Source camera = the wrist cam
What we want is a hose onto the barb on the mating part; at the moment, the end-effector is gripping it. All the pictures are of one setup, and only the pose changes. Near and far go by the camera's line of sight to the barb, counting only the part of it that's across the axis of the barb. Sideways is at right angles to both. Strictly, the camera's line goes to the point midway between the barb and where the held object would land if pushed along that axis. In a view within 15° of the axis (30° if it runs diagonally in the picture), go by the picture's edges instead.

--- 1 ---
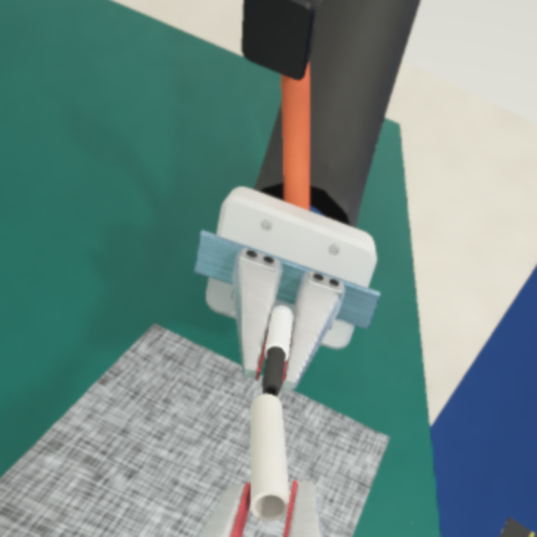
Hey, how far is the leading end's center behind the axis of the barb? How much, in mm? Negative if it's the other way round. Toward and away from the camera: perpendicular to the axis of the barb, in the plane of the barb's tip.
1.9
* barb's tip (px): (270, 391)
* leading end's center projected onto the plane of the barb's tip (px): (268, 395)

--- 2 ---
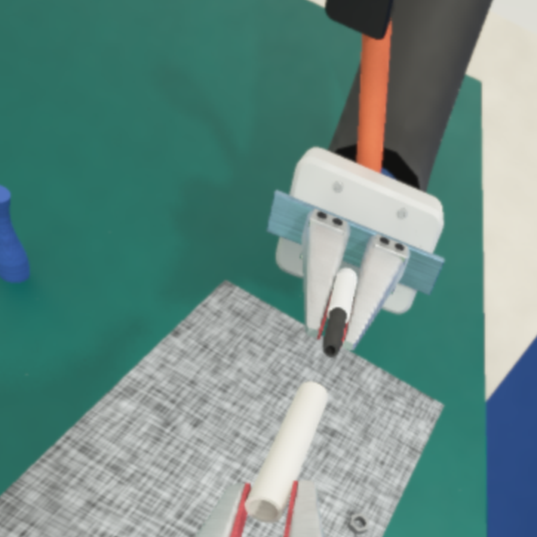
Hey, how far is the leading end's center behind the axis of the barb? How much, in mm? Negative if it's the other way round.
3.1
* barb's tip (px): (330, 350)
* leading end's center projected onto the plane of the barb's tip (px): (322, 356)

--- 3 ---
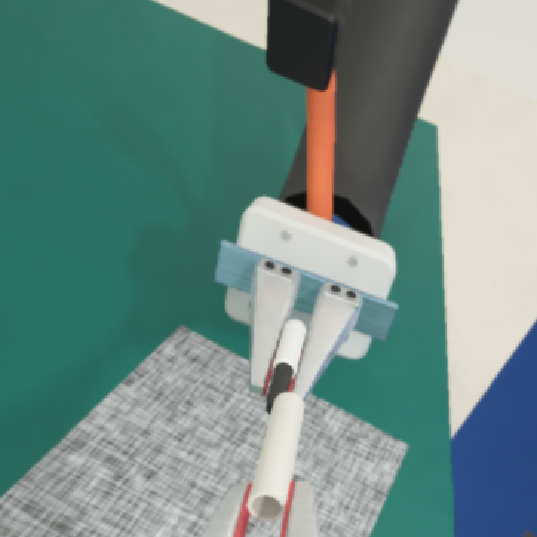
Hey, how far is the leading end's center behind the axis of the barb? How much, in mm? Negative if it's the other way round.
-5.1
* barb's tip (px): (274, 409)
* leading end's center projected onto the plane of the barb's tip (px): (290, 400)

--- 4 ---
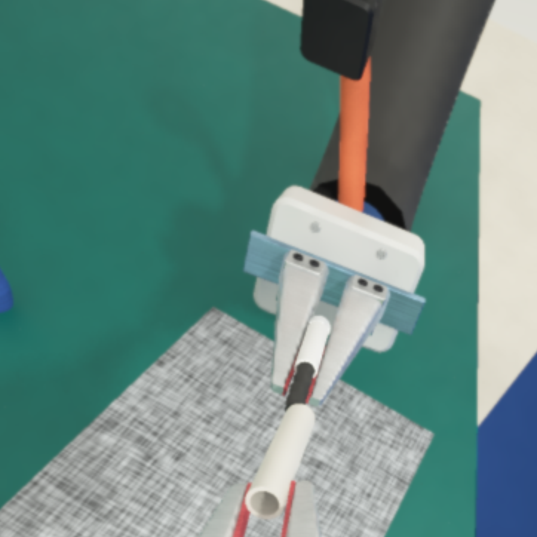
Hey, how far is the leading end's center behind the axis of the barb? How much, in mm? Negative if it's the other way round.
-2.0
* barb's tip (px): (293, 411)
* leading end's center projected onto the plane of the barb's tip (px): (302, 408)

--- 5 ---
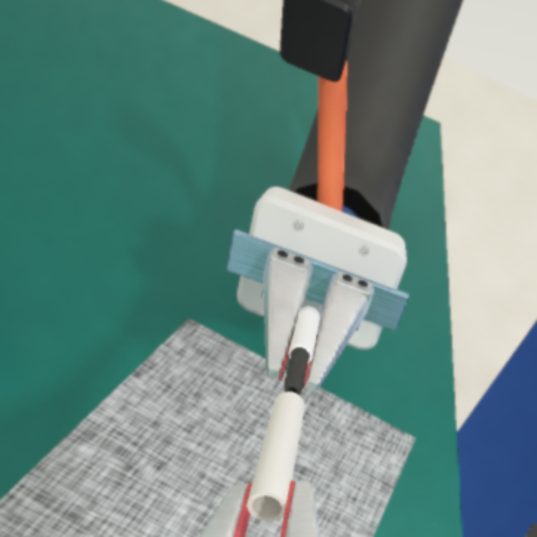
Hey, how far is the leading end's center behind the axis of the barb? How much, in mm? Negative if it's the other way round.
0.0
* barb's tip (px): (292, 392)
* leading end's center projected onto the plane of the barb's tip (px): (292, 392)

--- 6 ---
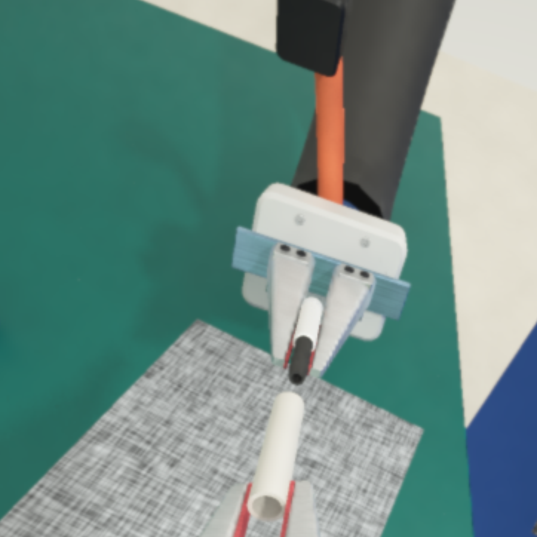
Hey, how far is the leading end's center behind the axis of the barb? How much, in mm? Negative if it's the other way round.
1.4
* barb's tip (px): (296, 378)
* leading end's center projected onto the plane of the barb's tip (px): (294, 381)

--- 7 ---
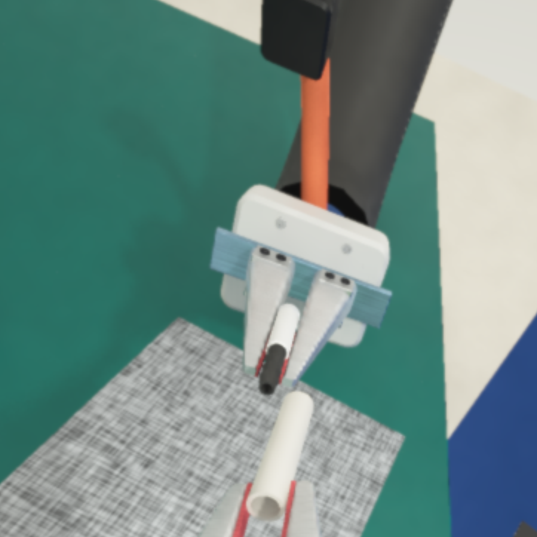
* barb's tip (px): (266, 388)
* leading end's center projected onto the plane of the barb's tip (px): (301, 388)

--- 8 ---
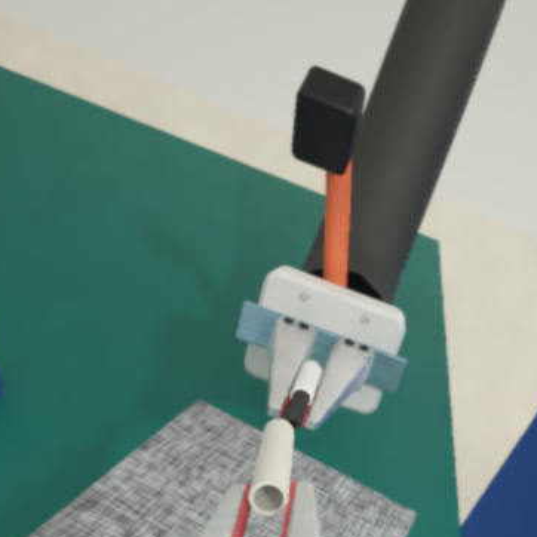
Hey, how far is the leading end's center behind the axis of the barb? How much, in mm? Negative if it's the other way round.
1.6
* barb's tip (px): (291, 424)
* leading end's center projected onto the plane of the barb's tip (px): (281, 425)
